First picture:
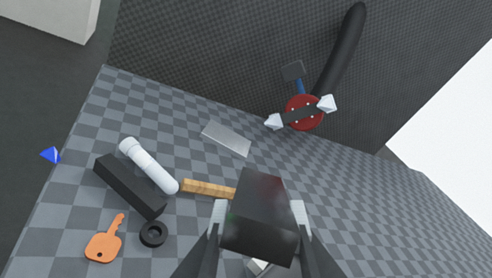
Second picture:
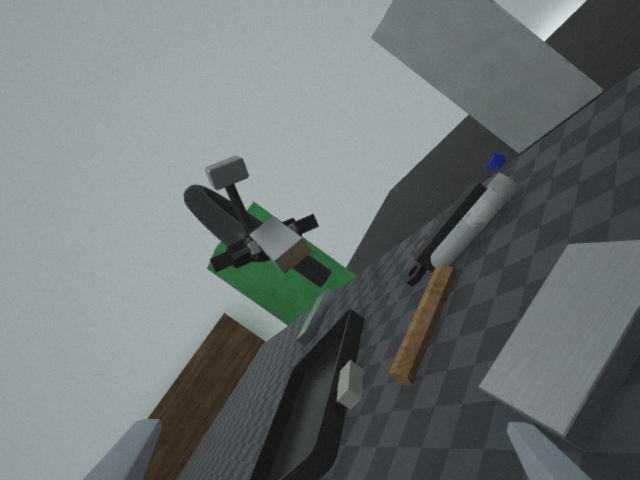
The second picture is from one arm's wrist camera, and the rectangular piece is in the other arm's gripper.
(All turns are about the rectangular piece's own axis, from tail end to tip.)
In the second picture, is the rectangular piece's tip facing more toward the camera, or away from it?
toward

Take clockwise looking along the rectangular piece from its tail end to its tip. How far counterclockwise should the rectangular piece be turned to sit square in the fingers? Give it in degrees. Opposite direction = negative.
16
